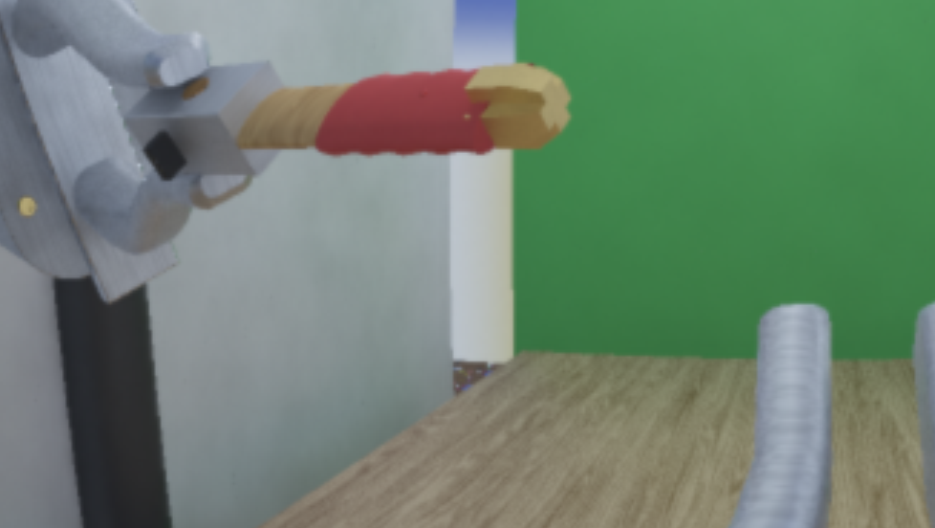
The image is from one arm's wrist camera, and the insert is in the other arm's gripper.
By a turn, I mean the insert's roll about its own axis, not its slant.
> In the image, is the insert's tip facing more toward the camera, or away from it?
toward

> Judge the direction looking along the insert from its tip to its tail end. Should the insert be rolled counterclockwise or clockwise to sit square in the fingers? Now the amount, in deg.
16° clockwise
